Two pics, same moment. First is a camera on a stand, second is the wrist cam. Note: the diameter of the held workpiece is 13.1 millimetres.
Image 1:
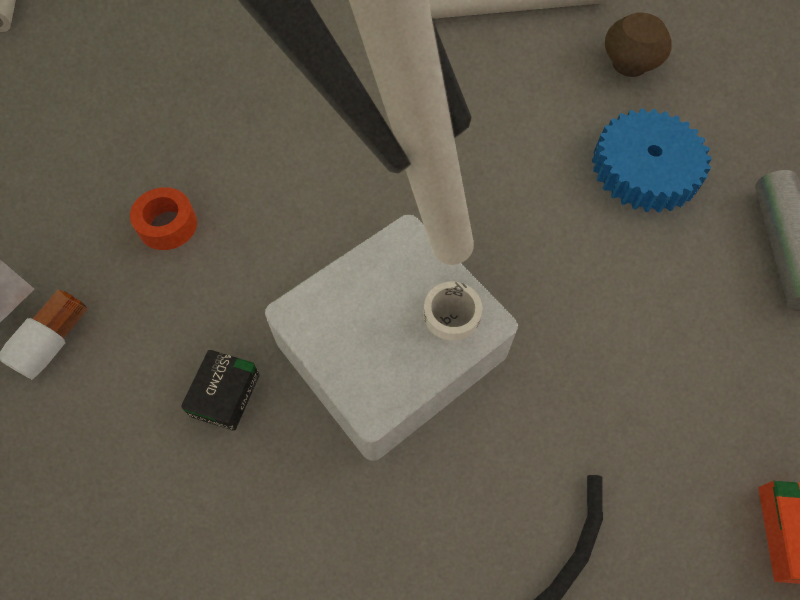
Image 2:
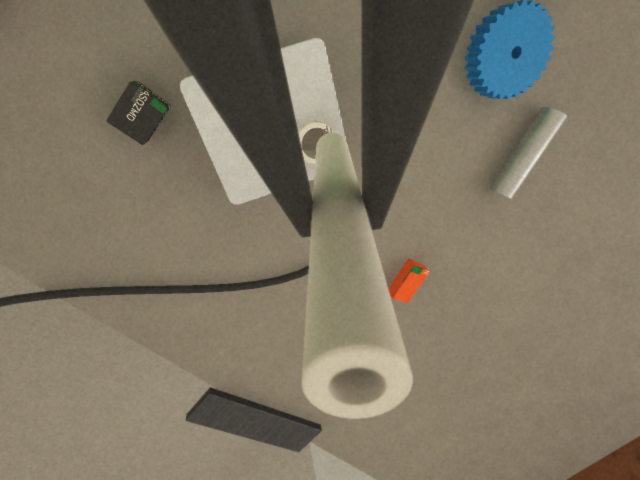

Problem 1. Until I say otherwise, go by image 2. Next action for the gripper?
Swing the held workpiece's rear end 13° right and 2° up in the image, pivoting on its leading end. Shift the held workpiece 4.7 mm down in the image. Then slide it straight in.
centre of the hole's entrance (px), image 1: x=453, y=307
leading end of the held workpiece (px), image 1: x=452, y=245
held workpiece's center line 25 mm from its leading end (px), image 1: x=443, y=208
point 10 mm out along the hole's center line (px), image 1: x=455, y=294
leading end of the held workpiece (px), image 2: x=332, y=148
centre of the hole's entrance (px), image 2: x=316, y=143
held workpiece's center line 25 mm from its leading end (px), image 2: x=333, y=167
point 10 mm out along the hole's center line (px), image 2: x=320, y=147
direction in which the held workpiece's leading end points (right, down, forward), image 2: [0.01, -0.49, 0.87]
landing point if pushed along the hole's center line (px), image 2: x=314, y=134
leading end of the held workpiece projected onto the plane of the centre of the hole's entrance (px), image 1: x=445, y=297
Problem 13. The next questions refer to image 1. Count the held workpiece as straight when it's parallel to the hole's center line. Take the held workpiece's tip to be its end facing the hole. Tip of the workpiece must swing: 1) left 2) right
1
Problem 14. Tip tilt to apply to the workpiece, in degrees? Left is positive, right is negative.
+9°
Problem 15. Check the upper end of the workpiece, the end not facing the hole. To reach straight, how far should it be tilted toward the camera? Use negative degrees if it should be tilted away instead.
-9°
